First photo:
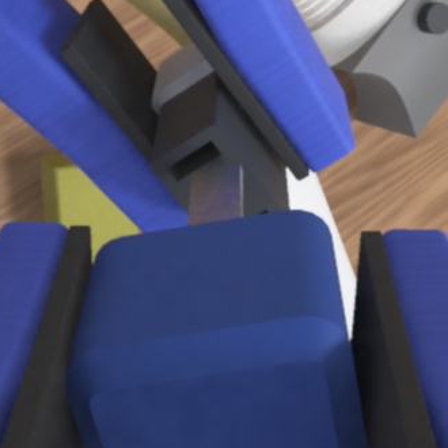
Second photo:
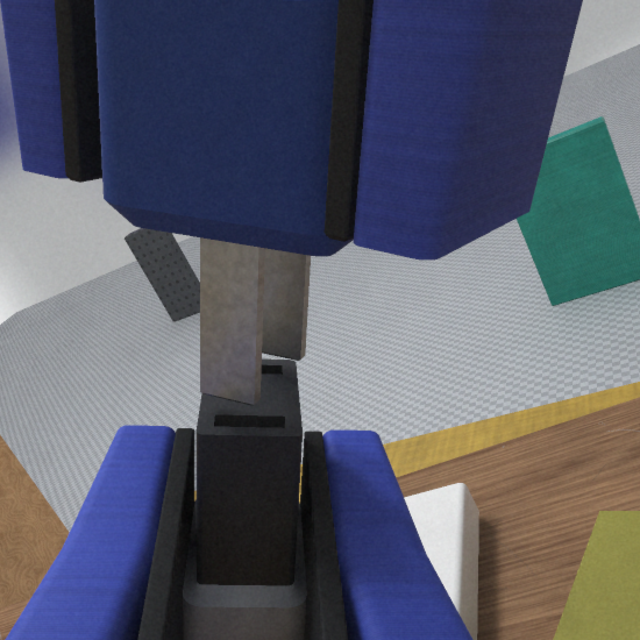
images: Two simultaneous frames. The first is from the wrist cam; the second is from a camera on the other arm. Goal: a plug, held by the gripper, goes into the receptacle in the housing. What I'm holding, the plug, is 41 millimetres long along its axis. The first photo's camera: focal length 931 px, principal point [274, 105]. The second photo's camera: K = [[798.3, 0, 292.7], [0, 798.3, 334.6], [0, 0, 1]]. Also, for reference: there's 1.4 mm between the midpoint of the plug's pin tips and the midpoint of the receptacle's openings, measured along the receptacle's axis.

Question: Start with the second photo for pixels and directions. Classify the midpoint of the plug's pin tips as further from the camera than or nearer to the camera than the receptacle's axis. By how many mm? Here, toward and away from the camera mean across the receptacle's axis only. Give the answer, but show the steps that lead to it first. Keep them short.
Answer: The second photo: tip at [255, 375], receptacle at [250, 393]
The first photo: tip at [226, 212], receptacle at [222, 195]
Let g be the gap along the axis, d the offset away from the second photo's camera, and s the offset to the right in the second photo
s ≈ 0.5 mm
In the second photo it looks 2.0 mm out along the axis: 0.89 g + 0.45 d = 2.0
In the first photo it looks 0.7 mm across the axis (right is positive): 0.6 d - 0.8 s = 0.7
Solving: g = 1.3 mm, d = 1.8 mm
Answer: 1.8 mm further

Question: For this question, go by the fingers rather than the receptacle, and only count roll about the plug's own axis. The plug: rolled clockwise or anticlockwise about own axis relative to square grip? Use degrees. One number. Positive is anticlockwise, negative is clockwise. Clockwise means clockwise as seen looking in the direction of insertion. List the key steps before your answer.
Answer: Across its tip, its midline runs from [230, 369] to [281, 381]
Square in the fingers, that would run from [233, 367] to [278, 383]
So it's rolled about 12° anticlockwise
Answer: +12

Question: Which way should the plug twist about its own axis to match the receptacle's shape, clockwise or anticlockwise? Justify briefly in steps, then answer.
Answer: Across its tip, its midline runs from [230, 369] to [281, 381]
Matched to the receptacle, that would run from [227, 374] to [283, 376]
So it's rolled about 25° clockwise
Answer: anticlockwise

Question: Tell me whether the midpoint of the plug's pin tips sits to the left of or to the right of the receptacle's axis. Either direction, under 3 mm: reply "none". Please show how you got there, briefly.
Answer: Tip at [255, 375], receptacle at [250, 393]
Gap along the axis ≈ 1.4 mm
Pushed straight in, it lands at [255, 386]
Its miss has a component of 4.3 px to the right
Scale that way ≈ 8.98 px/mm
Offset = 4.3 / 8.98 = 0.5 mm
Answer: none
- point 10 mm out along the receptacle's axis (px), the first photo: [220, 236]
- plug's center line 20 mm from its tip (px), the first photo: [224, 304]
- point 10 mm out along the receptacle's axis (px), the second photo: [253, 308]
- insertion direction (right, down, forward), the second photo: [-0.05, 0.92, 0.38]
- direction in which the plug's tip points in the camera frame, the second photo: [-0.05, 0.92, 0.38]
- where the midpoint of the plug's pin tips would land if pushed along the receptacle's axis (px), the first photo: [226, 207]

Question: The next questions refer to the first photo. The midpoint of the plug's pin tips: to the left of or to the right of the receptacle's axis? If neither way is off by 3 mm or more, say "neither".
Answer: neither

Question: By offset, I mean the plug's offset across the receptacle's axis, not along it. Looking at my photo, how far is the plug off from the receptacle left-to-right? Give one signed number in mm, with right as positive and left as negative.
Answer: +0.7 mm
